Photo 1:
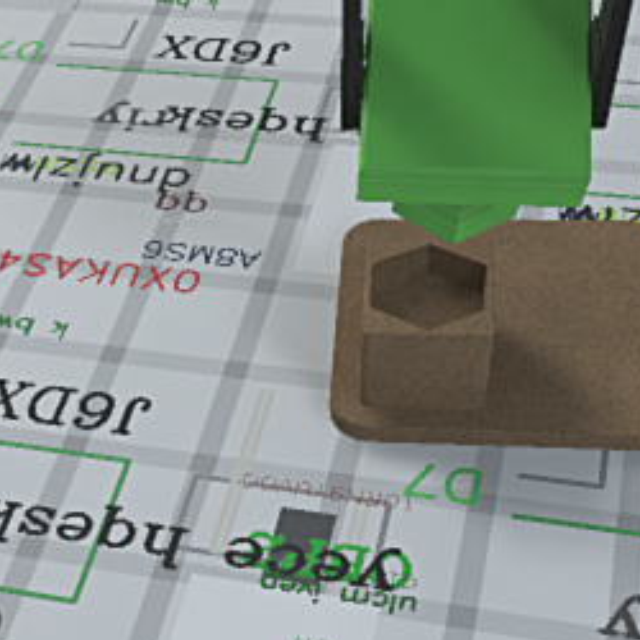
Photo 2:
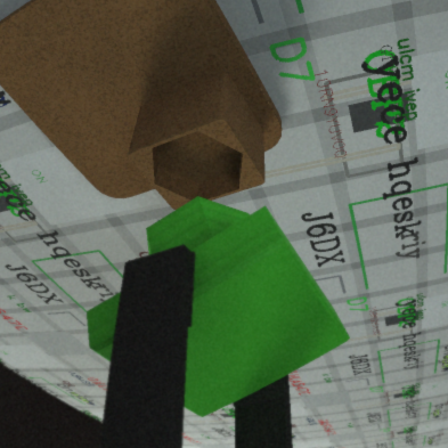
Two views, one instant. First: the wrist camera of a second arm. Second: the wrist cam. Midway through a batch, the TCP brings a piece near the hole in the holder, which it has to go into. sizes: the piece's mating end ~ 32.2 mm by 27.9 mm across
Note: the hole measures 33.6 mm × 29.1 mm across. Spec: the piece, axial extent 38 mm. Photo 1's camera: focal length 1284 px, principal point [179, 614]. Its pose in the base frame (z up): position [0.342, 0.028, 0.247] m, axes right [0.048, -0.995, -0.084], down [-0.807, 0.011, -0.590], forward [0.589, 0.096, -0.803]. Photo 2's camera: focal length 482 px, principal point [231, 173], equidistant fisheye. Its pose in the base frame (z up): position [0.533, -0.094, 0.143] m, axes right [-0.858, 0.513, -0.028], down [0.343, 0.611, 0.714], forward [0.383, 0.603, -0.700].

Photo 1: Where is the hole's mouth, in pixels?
[428, 285]
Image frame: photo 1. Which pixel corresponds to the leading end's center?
[454, 185]
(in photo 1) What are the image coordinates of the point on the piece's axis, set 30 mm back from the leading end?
[472, 100]
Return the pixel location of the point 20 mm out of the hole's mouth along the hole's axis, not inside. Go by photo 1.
[434, 219]
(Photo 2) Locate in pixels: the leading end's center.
[197, 240]
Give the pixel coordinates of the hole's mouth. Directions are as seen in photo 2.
[197, 169]
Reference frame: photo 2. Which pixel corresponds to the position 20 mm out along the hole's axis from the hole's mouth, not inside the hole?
[191, 216]
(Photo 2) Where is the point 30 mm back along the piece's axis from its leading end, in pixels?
[226, 323]
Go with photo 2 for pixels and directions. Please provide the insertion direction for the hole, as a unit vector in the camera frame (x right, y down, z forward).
[0.03, -0.71, 0.70]
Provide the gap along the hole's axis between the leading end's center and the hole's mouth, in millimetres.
33.1 mm
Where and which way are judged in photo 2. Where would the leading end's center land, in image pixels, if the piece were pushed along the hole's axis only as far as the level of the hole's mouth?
[205, 157]
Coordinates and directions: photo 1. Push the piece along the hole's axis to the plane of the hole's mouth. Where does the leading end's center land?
[442, 299]
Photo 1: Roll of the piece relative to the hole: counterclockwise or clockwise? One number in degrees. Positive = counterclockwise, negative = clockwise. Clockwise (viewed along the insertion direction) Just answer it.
0
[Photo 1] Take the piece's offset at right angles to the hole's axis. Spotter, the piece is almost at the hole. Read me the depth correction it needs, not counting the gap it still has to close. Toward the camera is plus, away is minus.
-4.9 mm
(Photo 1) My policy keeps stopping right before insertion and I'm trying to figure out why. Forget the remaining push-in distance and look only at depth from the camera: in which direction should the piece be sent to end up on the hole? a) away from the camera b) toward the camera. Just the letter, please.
a
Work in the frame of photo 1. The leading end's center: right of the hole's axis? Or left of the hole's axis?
Right
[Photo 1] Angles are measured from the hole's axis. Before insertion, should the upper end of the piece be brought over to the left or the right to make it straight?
left
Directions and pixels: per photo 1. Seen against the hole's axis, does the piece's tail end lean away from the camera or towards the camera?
Towards
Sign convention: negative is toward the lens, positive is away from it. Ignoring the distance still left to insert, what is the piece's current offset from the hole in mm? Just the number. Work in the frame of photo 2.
-5.7
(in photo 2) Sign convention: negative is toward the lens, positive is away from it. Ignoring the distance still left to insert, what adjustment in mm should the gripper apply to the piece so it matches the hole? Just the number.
5.7
